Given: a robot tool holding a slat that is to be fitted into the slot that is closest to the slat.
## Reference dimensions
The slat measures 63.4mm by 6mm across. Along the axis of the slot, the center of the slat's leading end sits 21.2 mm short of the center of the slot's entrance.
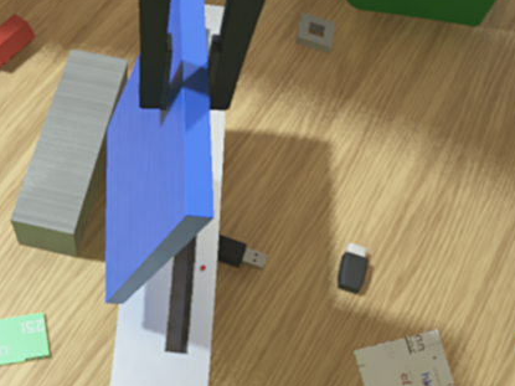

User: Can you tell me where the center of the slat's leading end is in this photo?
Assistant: (114, 212)

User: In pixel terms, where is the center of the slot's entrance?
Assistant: (183, 265)

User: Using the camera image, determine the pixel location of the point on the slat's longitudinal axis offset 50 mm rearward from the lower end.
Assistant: (149, 154)

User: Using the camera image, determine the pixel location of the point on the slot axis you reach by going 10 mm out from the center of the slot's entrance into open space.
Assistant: (186, 255)

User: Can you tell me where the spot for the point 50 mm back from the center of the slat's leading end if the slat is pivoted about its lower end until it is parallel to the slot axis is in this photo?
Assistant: (114, 136)

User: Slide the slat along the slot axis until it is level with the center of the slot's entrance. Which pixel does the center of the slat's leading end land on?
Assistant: (115, 236)

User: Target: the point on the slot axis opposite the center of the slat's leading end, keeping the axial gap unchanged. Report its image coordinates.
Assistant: (189, 243)

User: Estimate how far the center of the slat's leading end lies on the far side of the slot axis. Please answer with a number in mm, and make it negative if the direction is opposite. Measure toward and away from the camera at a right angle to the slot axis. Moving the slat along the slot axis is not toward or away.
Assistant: 8.0

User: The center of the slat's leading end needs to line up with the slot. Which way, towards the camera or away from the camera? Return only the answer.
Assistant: Towards

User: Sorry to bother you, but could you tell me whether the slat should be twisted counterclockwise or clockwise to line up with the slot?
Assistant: Clockwise

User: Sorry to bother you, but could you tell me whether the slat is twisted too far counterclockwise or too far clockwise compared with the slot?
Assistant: Counterclockwise

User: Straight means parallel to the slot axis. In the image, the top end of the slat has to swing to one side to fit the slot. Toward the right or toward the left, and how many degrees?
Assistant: Toward the left, 12°

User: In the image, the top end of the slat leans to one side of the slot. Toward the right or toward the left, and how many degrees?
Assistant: Toward the right, 12°

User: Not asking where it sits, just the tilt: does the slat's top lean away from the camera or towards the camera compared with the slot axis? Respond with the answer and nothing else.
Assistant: Towards

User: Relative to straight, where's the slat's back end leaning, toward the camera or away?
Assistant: It's leaning toward the camera.

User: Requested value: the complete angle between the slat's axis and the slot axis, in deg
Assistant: 13°
